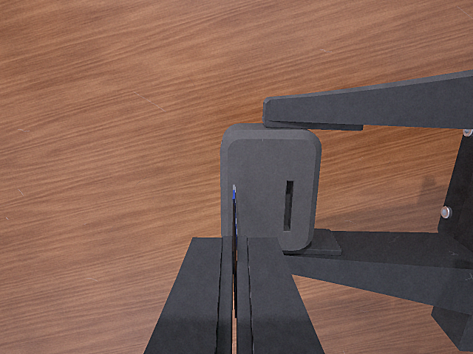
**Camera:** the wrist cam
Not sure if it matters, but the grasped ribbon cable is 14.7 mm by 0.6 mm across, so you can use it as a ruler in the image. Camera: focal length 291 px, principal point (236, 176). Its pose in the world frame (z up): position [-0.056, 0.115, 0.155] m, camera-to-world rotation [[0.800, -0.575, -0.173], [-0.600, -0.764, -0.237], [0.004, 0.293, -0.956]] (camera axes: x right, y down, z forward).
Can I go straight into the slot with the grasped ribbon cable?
Not yet. Turn the grasped ribbon cable 2° clockwise, as seen from its back end. Shift the grasped ribbon cable 15.3 mm right and 3.7 mm away from the camera. Then push it straight in.
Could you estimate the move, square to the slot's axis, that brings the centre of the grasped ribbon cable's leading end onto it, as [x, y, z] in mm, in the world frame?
[12.4, -9.7, 0.0]
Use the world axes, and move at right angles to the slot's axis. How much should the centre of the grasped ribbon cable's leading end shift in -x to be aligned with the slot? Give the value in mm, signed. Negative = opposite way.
-12.4
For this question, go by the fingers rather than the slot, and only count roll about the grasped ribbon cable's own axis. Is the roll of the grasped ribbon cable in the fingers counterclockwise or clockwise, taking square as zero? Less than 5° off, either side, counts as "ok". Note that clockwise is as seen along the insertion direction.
ok
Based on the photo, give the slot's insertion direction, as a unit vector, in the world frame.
[0.01, 0.01, -1.00]
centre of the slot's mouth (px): (288, 206)
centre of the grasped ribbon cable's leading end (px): (234, 208)
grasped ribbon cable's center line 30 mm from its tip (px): (234, 276)
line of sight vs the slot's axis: 26°
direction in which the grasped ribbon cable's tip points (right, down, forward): [0.00, -0.32, 0.95]
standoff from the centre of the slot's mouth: 1.8 mm
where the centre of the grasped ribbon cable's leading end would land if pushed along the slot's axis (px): (234, 206)
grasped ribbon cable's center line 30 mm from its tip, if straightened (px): (234, 273)
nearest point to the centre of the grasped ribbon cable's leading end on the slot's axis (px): (289, 209)
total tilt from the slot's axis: 1°
